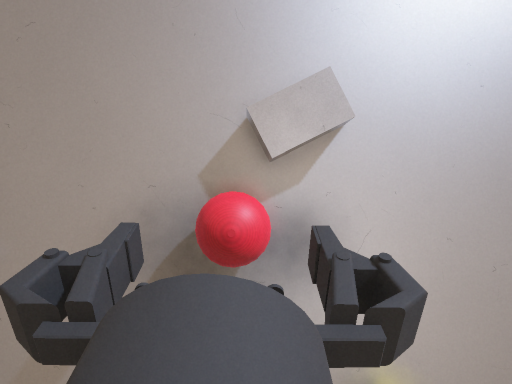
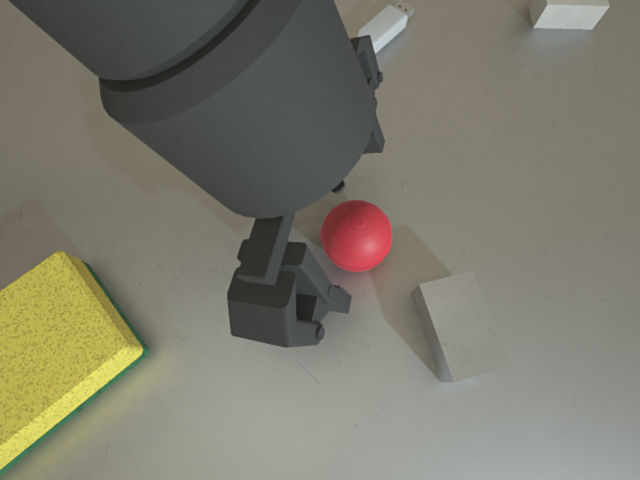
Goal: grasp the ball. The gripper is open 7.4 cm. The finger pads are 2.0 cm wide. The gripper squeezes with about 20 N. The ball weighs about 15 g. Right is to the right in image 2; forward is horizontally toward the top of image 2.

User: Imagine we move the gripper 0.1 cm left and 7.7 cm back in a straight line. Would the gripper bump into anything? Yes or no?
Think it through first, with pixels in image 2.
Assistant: Path of the gripper's tip: (348, 218) to (349, 393)
Height above the table: 3.0 cm to 3.0 cm
After 2.7 cm, a finger hits the ball at (353, 200).
Answer: Yes
